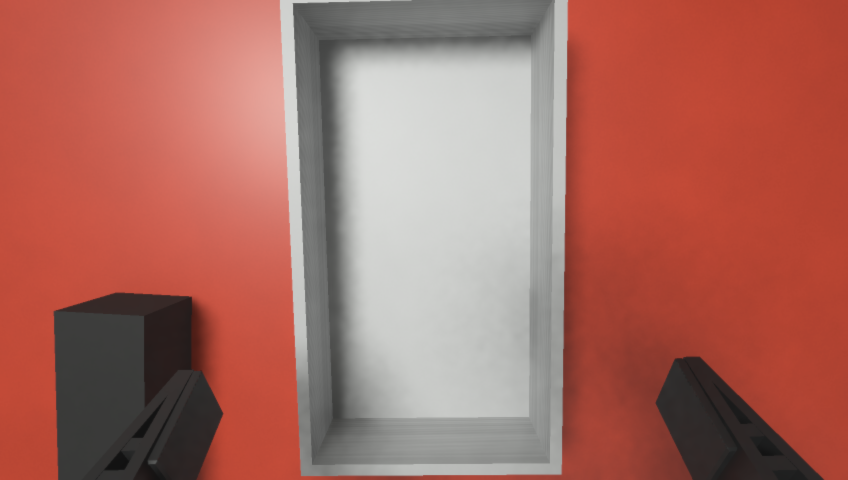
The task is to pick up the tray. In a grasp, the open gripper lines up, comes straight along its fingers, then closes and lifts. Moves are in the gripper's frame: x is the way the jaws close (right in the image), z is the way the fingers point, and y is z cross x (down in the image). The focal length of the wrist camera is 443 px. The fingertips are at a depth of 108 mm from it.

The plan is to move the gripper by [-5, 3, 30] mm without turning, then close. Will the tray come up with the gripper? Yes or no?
No

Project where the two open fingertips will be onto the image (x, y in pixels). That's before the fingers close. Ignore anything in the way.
[237, 314] and [600, 304]

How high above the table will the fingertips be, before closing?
48 mm
